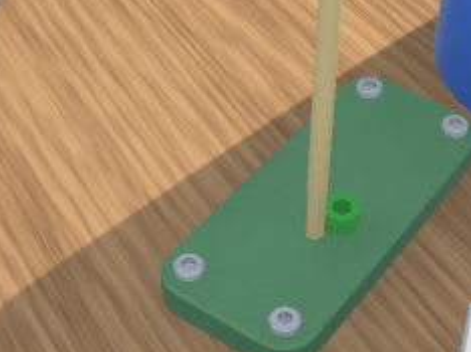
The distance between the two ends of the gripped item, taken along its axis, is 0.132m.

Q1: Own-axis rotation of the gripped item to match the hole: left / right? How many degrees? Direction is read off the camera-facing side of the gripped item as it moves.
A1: Unclear from this view: somewhere between 25° left and 10° right. A closer look or another angle would help.
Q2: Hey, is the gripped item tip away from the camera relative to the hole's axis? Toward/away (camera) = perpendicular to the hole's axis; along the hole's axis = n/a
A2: No
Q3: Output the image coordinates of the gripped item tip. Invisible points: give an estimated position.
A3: (314, 233)
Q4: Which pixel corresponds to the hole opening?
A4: (341, 206)
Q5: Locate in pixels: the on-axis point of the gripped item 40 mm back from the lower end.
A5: (326, 56)
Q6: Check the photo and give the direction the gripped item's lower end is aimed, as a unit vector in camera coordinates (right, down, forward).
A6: [-0.02, 0.78, 0.63]
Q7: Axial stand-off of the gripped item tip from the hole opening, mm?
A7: 0.2 mm
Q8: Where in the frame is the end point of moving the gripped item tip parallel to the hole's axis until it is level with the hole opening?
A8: (314, 233)
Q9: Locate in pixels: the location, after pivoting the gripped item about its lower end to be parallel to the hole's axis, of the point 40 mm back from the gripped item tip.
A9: (326, 56)
